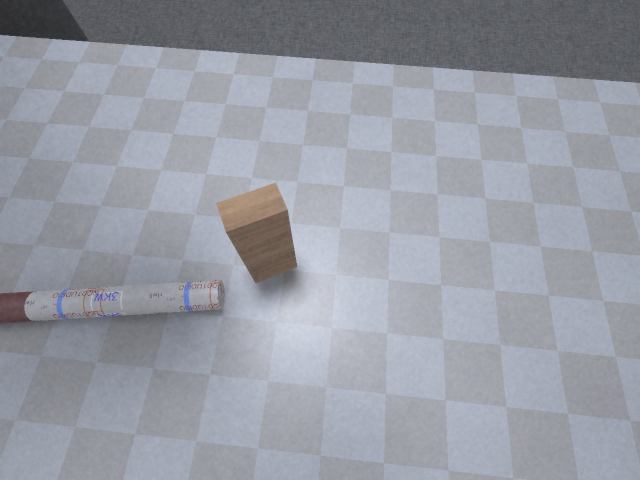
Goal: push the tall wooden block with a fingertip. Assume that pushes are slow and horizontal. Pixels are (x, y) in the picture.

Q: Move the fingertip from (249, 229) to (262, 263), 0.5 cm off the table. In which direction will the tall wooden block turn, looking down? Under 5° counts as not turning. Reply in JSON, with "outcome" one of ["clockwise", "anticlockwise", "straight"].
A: {"outcome": "anticlockwise"}
